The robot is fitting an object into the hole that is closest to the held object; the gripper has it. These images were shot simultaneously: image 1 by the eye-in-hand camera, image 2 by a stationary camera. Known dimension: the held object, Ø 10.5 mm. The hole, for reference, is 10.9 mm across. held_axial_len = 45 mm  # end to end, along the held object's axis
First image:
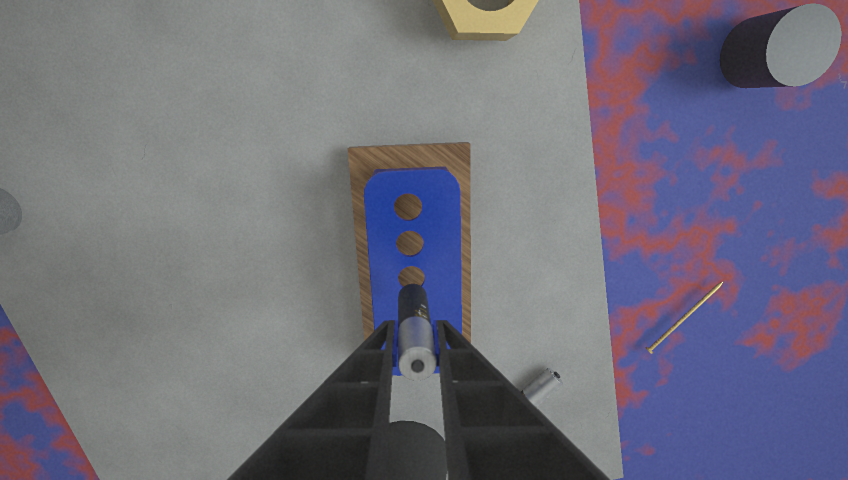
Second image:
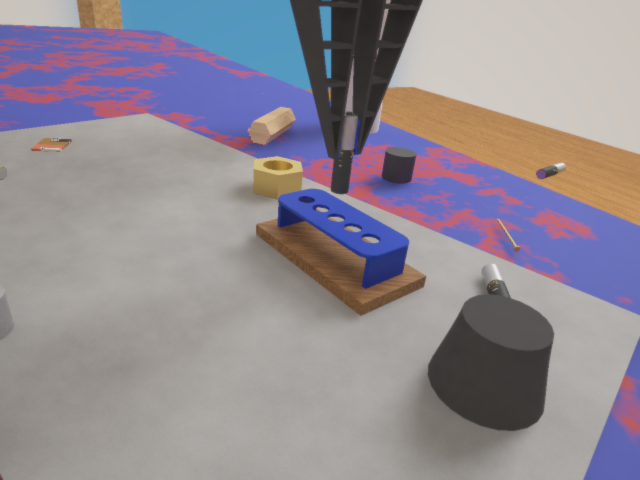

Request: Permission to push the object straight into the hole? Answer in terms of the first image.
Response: Yes. It's lined up and straight, so guide it straight in.

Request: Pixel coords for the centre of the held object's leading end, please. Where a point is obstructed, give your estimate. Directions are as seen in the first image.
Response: (412, 296)

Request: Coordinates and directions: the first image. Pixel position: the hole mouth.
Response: (411, 278)

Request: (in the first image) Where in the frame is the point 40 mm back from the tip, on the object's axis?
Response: (417, 356)

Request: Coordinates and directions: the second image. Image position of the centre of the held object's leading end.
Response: (339, 191)

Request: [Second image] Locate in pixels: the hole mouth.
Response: (336, 217)

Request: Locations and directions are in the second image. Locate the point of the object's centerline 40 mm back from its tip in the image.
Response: (347, 122)

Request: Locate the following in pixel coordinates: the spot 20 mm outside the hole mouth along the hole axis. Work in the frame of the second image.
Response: (339, 186)

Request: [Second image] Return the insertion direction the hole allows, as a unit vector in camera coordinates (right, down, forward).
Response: [-0.09, 0.88, 0.47]

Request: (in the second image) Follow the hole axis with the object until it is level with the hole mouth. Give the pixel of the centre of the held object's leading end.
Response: (336, 217)

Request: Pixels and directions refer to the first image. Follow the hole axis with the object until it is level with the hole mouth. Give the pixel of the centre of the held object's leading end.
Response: (411, 278)
